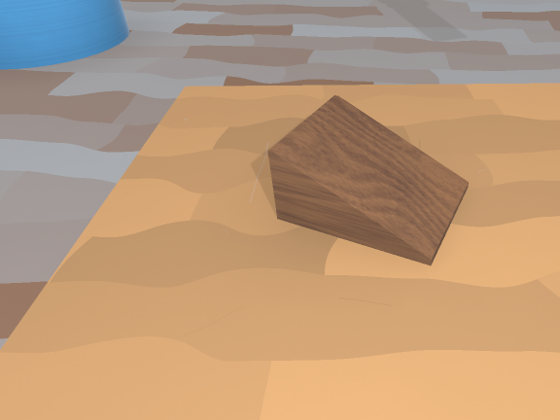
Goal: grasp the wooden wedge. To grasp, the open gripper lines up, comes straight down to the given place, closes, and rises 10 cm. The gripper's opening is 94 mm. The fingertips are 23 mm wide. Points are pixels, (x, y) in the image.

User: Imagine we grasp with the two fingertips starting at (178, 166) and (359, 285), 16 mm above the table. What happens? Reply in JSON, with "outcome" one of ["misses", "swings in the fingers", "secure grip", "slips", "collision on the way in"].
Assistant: {"outcome": "misses"}
